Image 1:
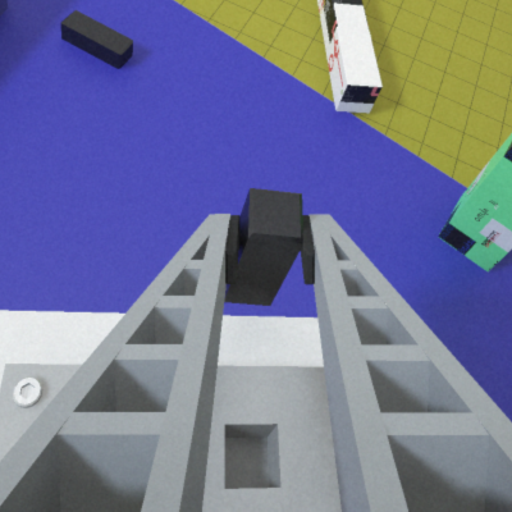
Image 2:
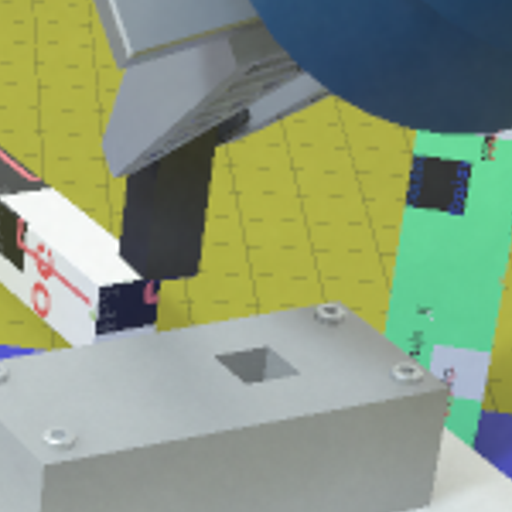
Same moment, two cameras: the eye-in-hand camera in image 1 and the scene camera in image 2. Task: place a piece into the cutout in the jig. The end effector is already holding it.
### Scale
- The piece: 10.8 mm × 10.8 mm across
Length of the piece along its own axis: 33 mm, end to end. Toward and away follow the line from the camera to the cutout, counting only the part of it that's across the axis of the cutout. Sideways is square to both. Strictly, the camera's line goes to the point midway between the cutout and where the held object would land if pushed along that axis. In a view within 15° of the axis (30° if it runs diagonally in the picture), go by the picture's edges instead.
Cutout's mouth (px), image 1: (252, 455)
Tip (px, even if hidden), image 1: (247, 282)
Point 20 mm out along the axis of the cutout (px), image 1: (271, 430)
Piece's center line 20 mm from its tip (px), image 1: (263, 243)
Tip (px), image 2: (157, 269)
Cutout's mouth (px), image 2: (257, 365)
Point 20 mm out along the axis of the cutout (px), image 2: (271, 257)
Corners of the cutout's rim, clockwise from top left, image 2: (212, 356), (268, 346), (301, 374), (245, 384)
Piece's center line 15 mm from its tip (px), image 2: (167, 191)
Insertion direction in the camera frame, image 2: [-0.05, 0.83, 0.56]
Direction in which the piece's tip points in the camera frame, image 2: [-0.06, 0.83, 0.56]
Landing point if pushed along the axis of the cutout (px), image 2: (156, 283)
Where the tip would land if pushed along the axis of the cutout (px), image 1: (245, 287)
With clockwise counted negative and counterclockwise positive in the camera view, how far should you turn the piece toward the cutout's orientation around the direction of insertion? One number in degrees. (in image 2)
+3°
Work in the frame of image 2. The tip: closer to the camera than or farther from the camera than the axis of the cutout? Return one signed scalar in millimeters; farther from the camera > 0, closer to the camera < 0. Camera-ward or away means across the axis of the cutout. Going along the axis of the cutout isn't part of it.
28.2
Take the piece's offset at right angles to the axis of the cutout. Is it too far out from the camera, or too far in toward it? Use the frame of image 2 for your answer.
Too far out from the camera, 28.2 mm.
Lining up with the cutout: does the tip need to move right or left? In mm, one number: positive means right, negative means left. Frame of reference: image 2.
19.1
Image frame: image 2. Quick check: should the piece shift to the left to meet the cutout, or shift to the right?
It should shift to the right.
